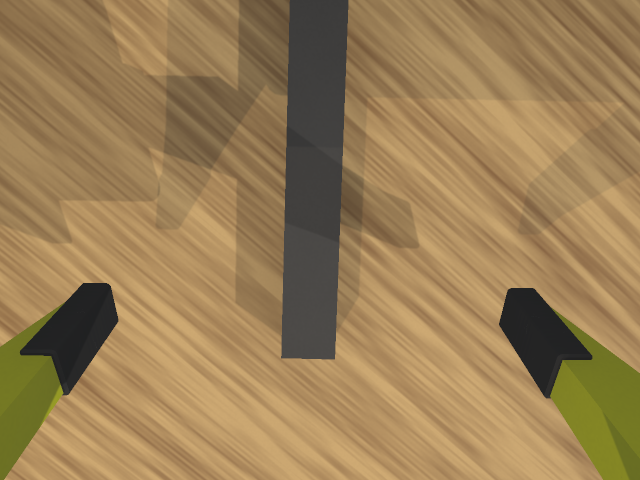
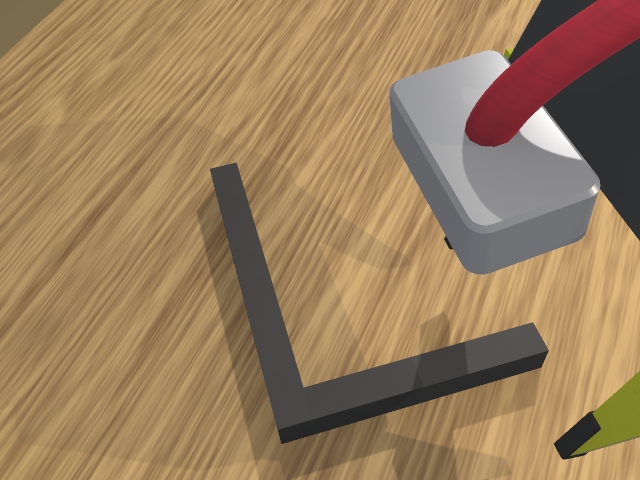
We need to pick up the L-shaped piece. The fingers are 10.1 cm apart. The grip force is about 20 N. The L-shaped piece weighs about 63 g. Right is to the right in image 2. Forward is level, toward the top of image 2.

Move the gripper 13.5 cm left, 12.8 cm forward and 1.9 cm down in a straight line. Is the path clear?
No.
